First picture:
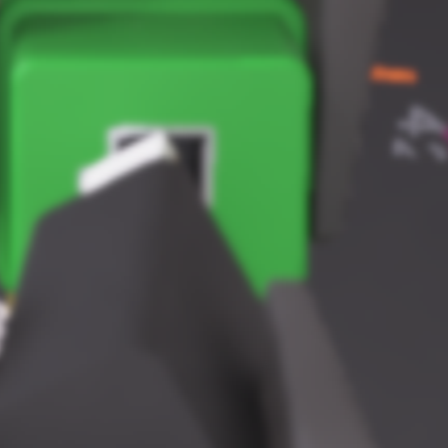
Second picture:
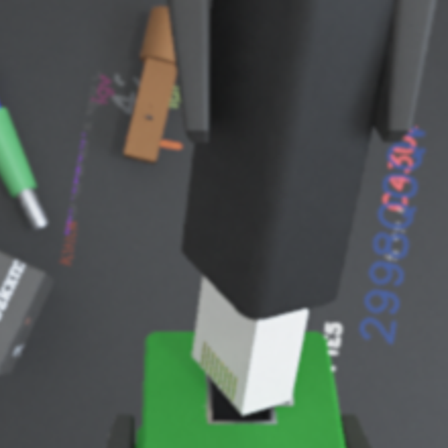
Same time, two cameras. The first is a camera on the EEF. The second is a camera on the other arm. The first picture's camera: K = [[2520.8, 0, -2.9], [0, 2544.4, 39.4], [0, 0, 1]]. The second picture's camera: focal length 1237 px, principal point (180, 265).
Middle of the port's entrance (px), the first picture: (160, 209)
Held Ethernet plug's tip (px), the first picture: (161, 214)
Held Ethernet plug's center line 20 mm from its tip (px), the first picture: (148, 304)
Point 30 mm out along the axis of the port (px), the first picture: (186, 349)
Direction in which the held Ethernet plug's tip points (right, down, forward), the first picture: [0.11, -0.24, 0.96]
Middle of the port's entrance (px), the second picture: (239, 388)
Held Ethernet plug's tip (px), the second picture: (240, 379)
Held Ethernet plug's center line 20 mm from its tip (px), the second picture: (263, 237)
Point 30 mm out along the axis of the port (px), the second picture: (247, 168)
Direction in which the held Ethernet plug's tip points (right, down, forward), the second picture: [-0.10, 0.83, 0.55]
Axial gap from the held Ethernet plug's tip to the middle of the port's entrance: 1.4 mm
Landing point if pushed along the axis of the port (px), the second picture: (239, 388)
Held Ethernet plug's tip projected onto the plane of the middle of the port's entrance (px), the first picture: (160, 209)

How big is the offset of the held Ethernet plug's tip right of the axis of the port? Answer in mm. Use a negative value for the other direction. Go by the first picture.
0.0

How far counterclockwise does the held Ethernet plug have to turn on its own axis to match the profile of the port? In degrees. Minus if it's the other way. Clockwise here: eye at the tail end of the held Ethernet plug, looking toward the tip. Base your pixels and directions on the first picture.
-29

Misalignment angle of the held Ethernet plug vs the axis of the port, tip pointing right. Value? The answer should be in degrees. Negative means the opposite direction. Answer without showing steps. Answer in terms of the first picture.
6

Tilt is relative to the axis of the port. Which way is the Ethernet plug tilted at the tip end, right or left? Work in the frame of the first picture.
Right
